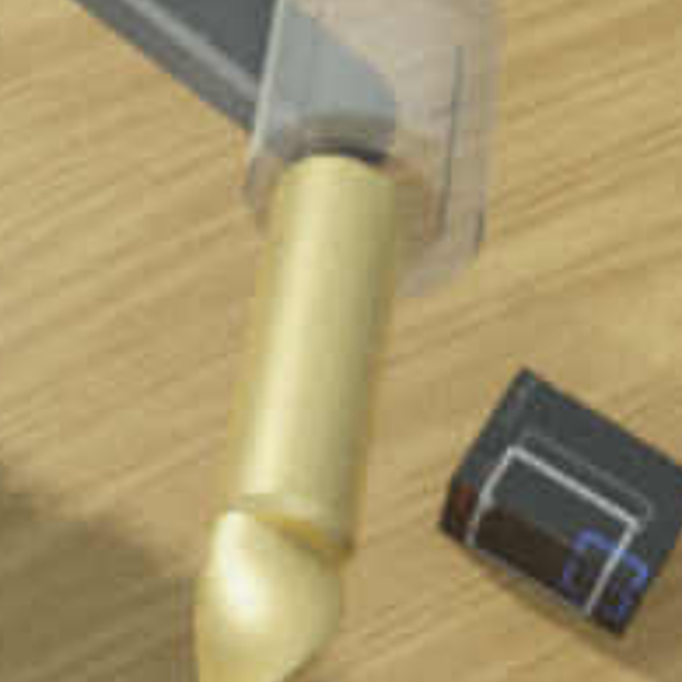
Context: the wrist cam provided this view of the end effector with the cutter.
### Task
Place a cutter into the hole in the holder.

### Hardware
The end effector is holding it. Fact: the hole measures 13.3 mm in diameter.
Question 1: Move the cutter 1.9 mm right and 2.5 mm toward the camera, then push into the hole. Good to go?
No. That move goes the wrong way. Shift the cutter 1.9 mm right and 2.5 mm away from the camera. Then slide it straight in.
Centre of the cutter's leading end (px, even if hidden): [343, 201]
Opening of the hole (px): [365, 211]
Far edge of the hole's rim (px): [357, 269]
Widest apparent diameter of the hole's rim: 161 px
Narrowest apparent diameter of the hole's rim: 119 px
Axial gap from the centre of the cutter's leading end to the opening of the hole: 2.2 mm
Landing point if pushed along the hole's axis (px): [345, 183]
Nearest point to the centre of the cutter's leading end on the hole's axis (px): [363, 230]
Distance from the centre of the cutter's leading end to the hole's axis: 3.2 mm
